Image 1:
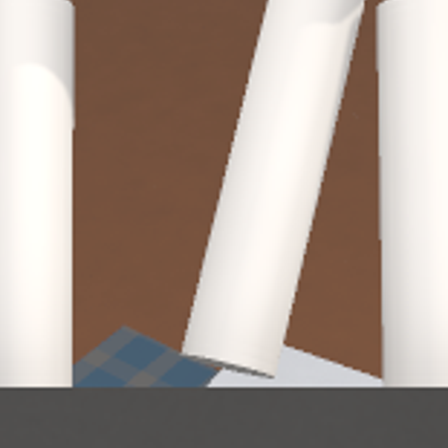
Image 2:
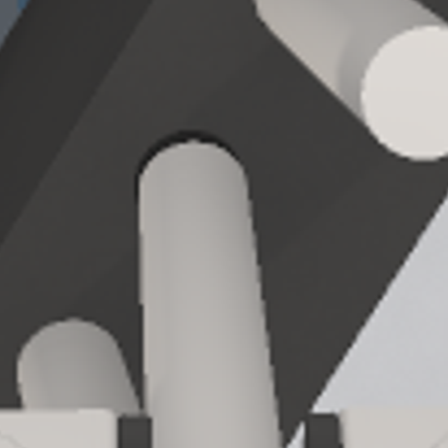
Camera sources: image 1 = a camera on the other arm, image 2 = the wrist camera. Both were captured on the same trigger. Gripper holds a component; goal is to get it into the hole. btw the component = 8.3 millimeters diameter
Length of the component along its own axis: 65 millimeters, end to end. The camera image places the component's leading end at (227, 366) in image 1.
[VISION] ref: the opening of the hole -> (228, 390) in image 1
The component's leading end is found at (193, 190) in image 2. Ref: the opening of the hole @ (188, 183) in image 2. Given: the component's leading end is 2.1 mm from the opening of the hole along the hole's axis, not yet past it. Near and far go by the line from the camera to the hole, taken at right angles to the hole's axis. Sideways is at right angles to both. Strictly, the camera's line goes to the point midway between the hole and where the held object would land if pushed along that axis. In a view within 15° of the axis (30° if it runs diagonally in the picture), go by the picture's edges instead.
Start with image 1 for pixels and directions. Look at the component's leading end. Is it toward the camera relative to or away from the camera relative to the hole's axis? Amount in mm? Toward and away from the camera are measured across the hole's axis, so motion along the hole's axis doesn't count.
0.0 mm
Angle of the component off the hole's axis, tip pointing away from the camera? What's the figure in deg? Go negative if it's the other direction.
-1.7
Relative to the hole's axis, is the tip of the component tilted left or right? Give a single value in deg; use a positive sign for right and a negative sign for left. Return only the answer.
-13.9
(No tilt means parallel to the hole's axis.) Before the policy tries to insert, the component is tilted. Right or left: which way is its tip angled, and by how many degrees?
Left, 13.9 degrees
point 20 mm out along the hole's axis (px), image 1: (226, 161)
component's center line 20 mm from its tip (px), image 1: (281, 145)
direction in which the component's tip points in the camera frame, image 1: [-0.24, 0.96, -0.10]
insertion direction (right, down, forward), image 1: [0.00, 1.00, -0.09]
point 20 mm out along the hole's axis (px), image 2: (235, 263)
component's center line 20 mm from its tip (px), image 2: (204, 331)
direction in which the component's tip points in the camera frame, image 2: [-0.03, -0.38, 0.92]
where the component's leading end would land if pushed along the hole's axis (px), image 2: (188, 183)
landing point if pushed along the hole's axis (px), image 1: (227, 390)
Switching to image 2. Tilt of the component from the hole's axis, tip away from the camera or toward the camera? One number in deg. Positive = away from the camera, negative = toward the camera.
-7.5
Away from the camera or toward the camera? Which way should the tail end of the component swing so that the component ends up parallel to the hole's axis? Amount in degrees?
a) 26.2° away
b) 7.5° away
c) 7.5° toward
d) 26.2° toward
c
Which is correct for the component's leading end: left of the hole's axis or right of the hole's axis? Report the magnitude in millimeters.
0.0 mm
